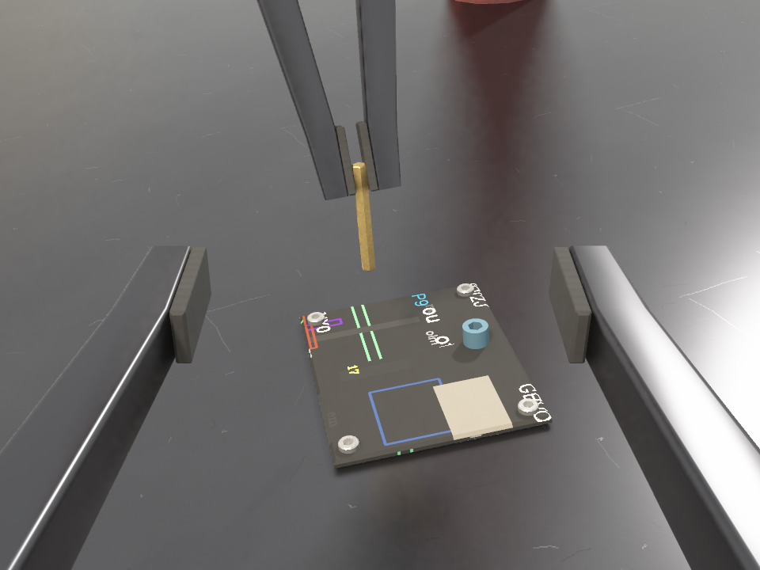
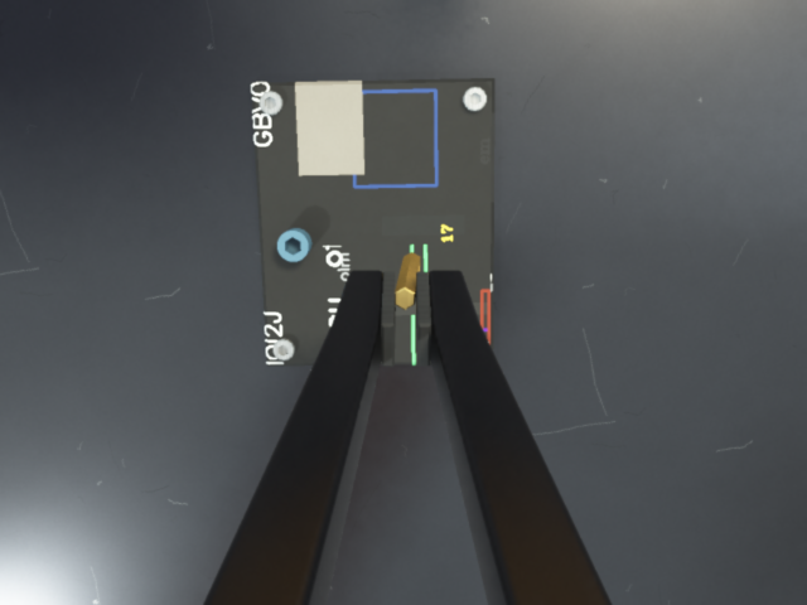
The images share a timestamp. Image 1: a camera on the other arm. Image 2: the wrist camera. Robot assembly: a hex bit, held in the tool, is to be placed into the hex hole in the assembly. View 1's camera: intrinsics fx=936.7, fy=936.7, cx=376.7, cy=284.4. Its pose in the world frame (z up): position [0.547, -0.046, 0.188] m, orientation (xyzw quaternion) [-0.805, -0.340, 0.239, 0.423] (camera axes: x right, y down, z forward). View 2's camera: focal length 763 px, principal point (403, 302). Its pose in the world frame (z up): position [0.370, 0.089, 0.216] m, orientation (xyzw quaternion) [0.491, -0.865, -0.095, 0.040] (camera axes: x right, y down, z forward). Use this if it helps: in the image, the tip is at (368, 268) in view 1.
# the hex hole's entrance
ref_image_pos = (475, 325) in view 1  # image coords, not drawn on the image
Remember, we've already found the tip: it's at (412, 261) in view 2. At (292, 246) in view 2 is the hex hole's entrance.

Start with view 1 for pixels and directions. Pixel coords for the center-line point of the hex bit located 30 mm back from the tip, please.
(360, 178)
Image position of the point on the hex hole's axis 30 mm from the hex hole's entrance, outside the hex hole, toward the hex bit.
(471, 247)
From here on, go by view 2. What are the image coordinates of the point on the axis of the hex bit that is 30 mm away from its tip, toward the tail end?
(405, 293)
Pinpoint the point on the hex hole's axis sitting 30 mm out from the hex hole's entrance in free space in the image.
(271, 263)
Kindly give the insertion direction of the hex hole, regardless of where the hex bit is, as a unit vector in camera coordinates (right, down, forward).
[0.02, -0.20, 0.98]
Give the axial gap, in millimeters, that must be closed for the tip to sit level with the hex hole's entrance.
29.2 mm
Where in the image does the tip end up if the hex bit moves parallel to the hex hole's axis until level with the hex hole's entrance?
(413, 244)
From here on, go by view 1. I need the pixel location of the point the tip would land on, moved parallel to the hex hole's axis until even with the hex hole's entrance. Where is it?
(378, 344)
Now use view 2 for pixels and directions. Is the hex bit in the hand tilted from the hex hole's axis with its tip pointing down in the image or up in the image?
Up
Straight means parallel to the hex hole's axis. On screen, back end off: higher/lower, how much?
Lower, 4°
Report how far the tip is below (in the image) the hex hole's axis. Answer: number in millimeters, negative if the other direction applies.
-0.4
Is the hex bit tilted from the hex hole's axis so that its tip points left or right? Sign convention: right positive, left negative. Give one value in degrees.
2
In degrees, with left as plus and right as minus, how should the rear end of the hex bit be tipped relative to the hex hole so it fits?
-2°
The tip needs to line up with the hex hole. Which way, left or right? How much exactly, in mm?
Left, 32.9 mm
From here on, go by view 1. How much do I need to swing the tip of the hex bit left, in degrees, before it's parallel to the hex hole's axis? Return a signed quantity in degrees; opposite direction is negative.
-1
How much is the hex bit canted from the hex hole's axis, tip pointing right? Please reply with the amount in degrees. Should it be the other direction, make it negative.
-1
